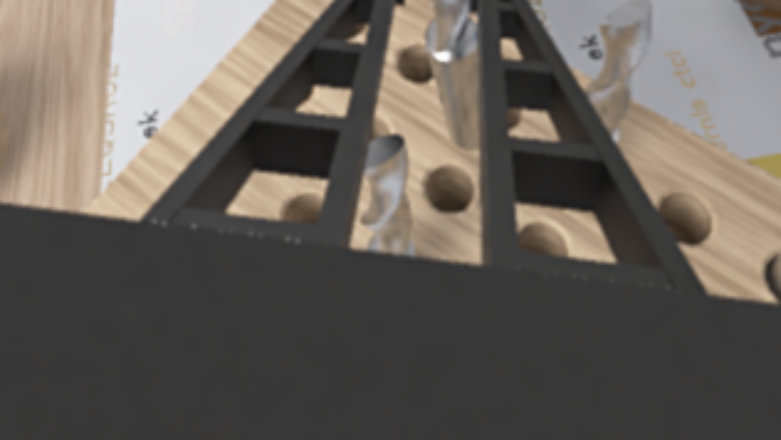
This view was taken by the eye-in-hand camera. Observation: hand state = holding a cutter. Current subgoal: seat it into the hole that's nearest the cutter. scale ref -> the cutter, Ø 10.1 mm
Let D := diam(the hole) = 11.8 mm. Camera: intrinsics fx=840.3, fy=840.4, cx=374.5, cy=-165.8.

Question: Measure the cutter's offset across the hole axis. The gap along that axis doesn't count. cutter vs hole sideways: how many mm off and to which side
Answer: 4.3 mm, right
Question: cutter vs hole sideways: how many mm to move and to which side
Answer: 4.3 mm, left
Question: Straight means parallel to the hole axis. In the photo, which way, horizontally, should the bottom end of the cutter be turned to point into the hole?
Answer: Left
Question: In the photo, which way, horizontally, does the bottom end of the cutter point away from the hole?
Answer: Right
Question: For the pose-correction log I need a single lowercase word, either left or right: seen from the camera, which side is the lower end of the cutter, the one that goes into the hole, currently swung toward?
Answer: right
